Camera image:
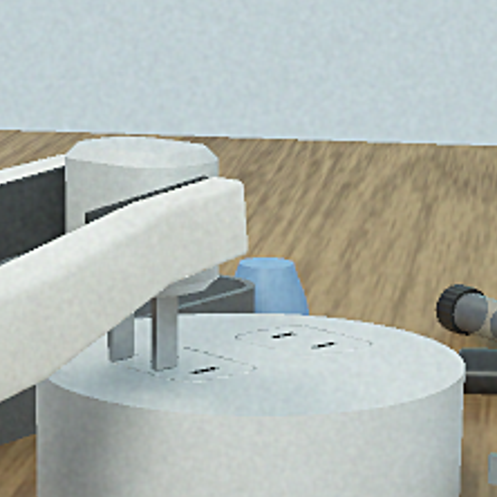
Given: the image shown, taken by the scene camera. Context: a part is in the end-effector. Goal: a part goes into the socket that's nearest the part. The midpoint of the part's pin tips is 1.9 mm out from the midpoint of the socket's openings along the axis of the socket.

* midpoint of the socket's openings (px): (184, 364)
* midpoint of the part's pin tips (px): (142, 364)
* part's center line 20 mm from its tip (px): (142, 269)
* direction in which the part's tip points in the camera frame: [-0.01, 0.96, 0.26]
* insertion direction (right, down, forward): [-0.02, 0.96, 0.28]
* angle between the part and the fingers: 96°
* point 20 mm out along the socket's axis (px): (185, 272)
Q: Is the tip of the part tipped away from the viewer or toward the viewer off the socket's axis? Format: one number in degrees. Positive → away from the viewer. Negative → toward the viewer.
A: -1
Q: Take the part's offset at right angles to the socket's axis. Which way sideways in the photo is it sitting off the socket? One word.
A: left
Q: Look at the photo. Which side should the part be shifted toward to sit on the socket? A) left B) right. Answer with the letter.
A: B
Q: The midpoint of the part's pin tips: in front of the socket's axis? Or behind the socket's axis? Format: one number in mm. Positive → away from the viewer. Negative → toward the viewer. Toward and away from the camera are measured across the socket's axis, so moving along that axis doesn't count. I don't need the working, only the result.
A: -7.3
